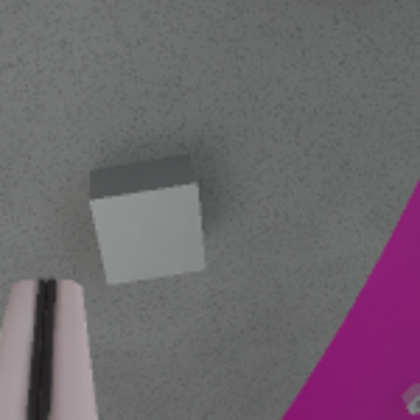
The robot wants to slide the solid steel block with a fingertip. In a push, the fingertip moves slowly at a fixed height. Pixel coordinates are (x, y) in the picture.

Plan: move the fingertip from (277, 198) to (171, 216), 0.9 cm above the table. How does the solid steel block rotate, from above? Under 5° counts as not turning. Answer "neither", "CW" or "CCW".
neither
